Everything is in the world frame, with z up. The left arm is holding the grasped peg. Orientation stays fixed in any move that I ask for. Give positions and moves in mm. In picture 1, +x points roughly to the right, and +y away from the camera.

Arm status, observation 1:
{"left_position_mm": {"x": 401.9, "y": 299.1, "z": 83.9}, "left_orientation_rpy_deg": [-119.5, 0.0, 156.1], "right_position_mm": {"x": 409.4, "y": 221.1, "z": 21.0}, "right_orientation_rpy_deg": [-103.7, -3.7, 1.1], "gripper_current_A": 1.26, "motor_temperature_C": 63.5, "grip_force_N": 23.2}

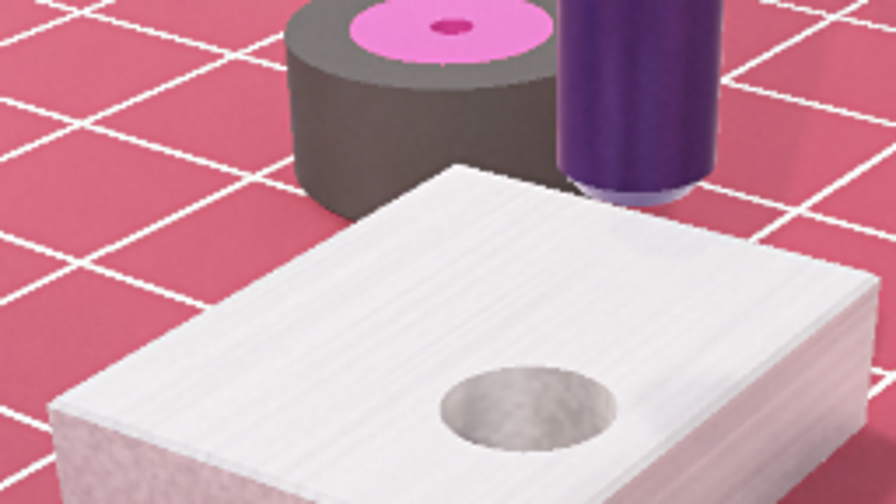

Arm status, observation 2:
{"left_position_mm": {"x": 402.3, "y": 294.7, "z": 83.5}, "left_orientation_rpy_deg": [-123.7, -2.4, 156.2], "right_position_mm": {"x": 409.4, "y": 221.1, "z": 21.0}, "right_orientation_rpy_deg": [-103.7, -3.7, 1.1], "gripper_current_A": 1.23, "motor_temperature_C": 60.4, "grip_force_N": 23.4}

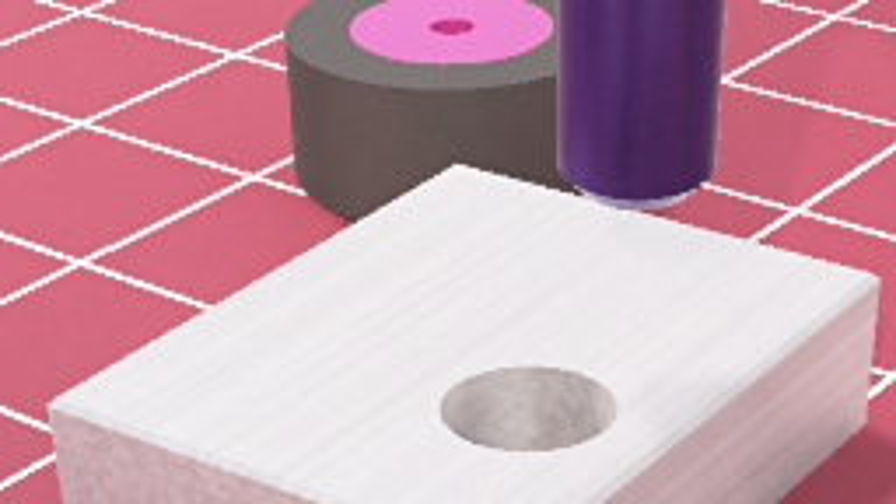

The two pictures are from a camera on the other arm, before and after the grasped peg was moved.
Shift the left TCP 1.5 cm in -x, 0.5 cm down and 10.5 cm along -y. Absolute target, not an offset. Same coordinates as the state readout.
{"x": 387.3, "y": 189.7, "z": 78.5}
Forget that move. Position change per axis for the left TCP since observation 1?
{"x": 0.4, "y": -4.4, "z": -0.4}
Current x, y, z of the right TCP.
{"x": 409.4, "y": 221.1, "z": 21.0}
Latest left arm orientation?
[-123.7, -2.4, 156.2]
